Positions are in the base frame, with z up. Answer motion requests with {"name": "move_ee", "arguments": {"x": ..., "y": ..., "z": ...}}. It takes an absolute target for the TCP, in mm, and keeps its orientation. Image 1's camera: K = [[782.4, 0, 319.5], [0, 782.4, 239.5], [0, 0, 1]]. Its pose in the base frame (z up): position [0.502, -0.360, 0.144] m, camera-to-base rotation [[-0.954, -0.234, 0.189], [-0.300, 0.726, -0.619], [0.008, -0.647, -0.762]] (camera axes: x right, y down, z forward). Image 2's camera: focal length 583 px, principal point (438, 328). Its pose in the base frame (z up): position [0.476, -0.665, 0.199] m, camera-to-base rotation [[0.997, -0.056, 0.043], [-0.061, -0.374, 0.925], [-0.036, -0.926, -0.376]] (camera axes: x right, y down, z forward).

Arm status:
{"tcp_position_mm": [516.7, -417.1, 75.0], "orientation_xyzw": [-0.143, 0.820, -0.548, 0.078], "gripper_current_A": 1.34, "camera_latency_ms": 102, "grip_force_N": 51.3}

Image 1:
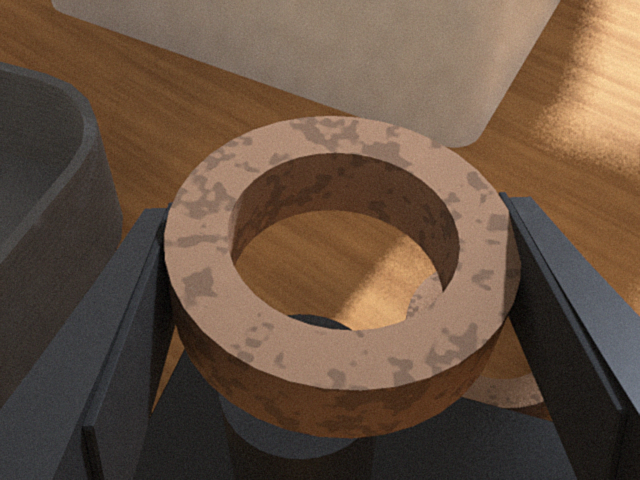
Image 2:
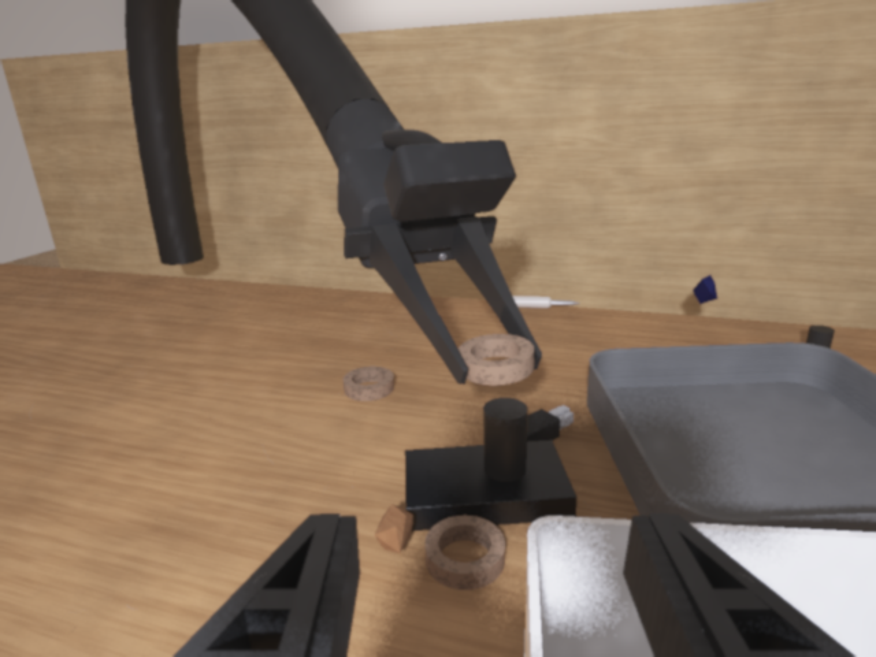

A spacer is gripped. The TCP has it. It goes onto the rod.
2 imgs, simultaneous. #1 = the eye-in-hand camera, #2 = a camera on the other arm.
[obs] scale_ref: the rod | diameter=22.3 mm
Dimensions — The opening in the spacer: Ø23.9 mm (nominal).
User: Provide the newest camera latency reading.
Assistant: 102 ms

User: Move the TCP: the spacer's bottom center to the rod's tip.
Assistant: {"name": "move_ee", "arguments": {"x": 521.3, "y": -417.2, "z": 52.0}}

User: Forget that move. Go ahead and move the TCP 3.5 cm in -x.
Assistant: {"name": "move_ee", "arguments": {"x": 481.7, "y": -417.1, "z": 75.0}}
